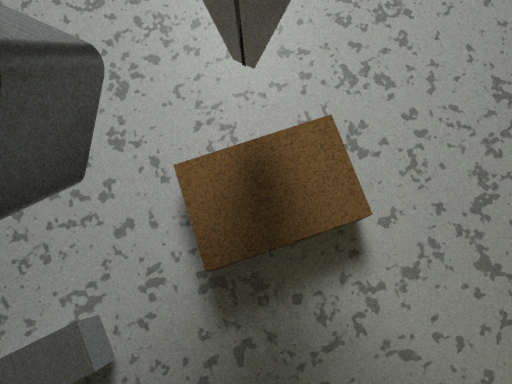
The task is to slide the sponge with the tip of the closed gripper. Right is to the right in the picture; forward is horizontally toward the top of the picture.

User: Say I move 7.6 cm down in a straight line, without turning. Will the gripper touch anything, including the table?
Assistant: Yes
